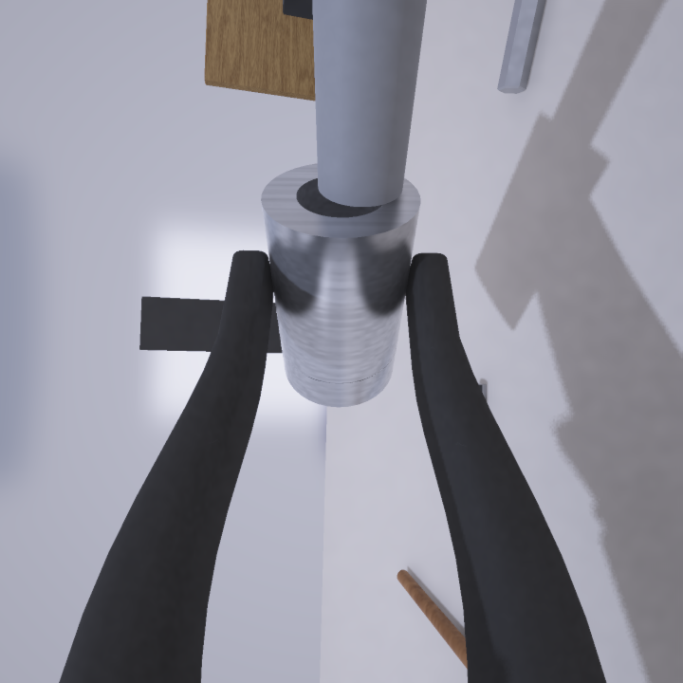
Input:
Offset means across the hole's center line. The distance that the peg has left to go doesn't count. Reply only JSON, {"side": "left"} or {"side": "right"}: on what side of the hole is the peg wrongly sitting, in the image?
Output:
{"side": "right"}
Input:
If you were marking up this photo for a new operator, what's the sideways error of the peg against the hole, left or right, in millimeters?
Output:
Right, 3.2 mm
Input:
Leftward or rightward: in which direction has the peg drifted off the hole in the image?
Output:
Rightward
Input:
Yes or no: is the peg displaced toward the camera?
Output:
No
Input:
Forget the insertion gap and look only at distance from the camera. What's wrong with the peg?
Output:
Too far from the camera.
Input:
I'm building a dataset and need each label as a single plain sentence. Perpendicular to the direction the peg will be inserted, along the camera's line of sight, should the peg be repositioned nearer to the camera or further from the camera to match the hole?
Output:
It should be repositioned nearer to the camera.
